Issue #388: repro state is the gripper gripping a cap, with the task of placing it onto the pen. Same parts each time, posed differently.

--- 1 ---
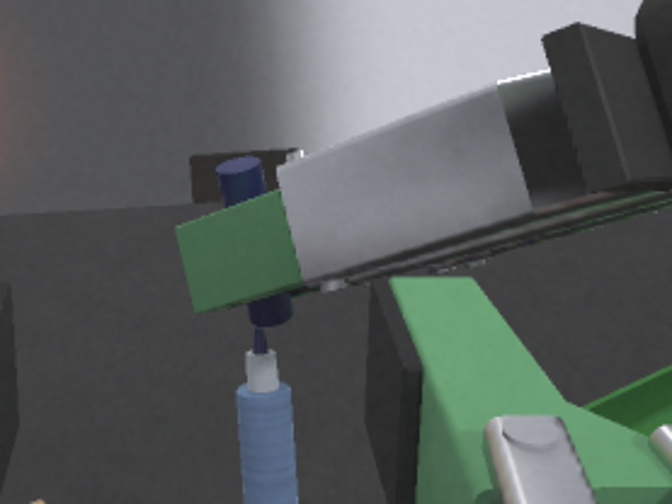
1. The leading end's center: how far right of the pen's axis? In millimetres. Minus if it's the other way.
+3.0
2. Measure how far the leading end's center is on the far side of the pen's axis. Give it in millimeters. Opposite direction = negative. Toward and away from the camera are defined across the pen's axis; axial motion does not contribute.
+4.5
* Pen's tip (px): [259, 329]

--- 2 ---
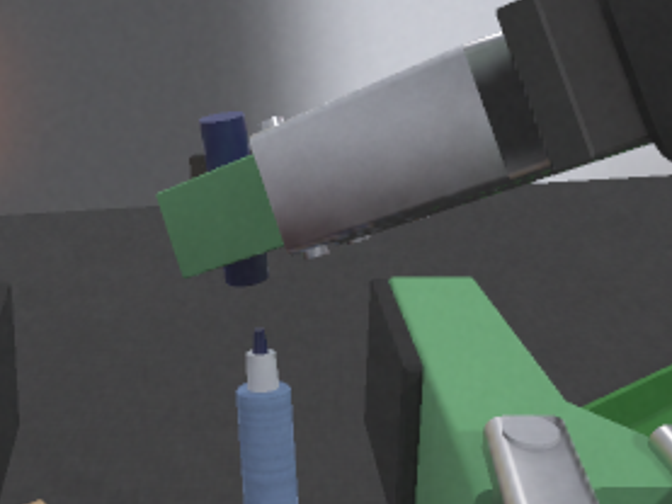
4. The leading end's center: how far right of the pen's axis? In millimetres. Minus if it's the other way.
-1.7
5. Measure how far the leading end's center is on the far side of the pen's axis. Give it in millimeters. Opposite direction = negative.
+1.1
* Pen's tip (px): [259, 329]

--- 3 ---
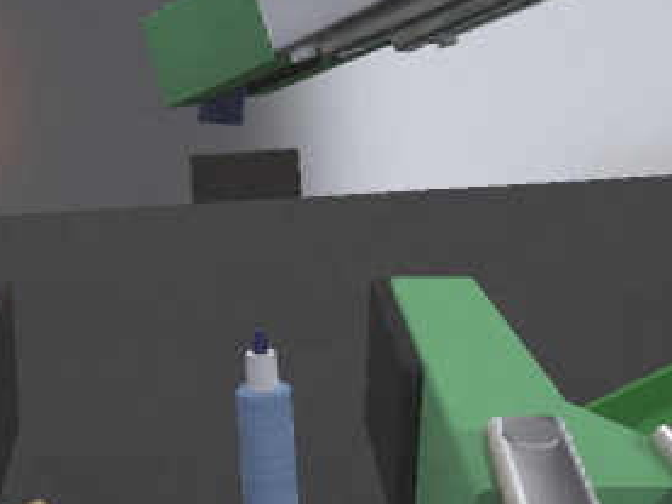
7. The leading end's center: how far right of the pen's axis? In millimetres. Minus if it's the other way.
-5.3
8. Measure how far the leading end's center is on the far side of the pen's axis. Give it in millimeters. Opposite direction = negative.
-7.4
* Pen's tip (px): [259, 329]
